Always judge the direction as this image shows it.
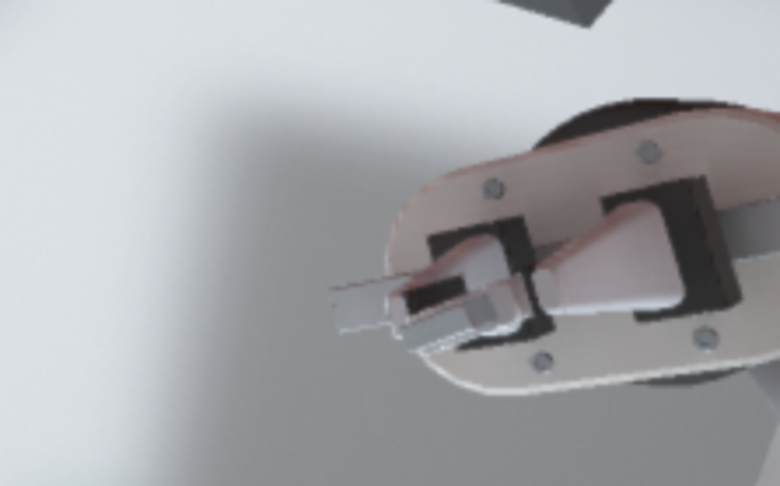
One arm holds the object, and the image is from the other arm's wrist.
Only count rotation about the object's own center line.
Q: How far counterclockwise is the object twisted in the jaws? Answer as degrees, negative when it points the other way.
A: 11
